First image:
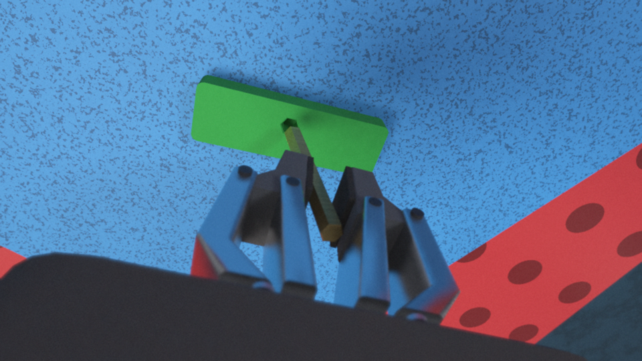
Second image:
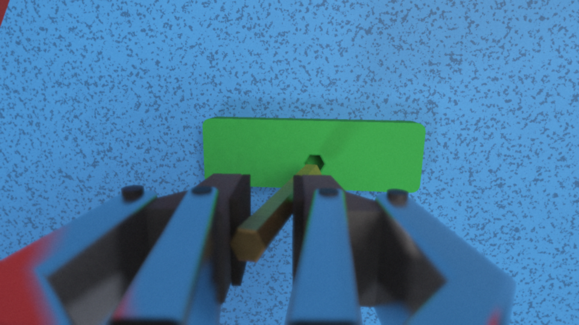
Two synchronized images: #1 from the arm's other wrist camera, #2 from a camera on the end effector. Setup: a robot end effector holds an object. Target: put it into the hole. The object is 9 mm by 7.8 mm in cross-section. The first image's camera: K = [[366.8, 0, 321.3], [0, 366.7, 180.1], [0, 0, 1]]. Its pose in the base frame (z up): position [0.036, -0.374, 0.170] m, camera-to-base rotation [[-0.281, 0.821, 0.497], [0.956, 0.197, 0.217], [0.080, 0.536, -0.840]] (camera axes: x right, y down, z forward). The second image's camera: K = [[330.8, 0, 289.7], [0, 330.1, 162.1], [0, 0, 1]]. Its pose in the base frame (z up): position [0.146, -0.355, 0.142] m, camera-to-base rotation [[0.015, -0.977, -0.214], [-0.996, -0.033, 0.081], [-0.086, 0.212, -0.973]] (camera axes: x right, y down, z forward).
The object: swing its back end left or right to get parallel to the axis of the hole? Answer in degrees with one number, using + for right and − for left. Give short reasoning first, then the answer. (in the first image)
Leading end at (292, 133)
50 mm back along its center line: (316, 193)
If it were straight, that would be at (294, 189)
The difference has a component of 21.7 px right
At about 2.58 px/mm, that's 21.7 / 2.58 = 8.4 mm
Its back end leans asin(8.4 / 50) = 10° that way, so its leading end points left
So: -10
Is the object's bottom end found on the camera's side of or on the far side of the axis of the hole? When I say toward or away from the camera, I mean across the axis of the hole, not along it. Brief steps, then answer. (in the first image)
The first image: leading end at (292, 133), hole at (289, 126)
The second image: leading end at (311, 173), hole at (314, 164)
Let g be the gap along the axis, d the offset away from the first image's camera, and s the offset to the right in the first image
s ≈ 1.4 mm
In the first image it looks 3.4 mm out along the axis: 0.41 g + 0.91 d - 0.01 s = 3.4
In the second image it looks 4.0 mm out along the axis: 0.22 g - 0.93 d + 0.29 s = 4.0
Solving: g = 11.1 mm, d = -1.2 mm
So: Camera's side
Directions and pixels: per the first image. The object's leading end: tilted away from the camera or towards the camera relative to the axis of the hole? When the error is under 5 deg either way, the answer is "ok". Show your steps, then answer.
Leading end at (292, 133)
50 mm back along its center line: (316, 193)
If it were straight, that would be at (294, 189)
The difference has a component of 5.8 px away from the camera
At about 2.13 px/mm, that's 5.8 / 2.13 = 2.7 mm
Its back end leans asin(2.7 / 50) = 3° that way, so its leading end points towards the camera
So: ok
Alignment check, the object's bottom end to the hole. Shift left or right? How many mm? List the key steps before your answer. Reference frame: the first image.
Leading end at (292, 133), hole at (289, 126)
Gap along the axis ≈ 11.2 mm
Pushed straight in, it lands at (292, 124)
Its miss has a component of 2.6 px right
Scale that way ≈ 1.91 px/mm
Offset = 2.6 / 1.91 = 1.4 mm
So: 1.4 mm left
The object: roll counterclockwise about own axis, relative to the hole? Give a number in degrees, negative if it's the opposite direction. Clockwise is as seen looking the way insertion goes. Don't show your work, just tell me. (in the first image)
0
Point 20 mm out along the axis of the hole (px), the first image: (290, 143)
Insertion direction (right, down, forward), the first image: [-0.08, -0.54, 0.84]
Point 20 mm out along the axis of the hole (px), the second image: (313, 174)
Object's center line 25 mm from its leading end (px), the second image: (297, 188)
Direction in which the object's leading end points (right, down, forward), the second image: [0.26, -0.19, 0.95]
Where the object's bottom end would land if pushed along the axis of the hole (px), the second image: (312, 167)
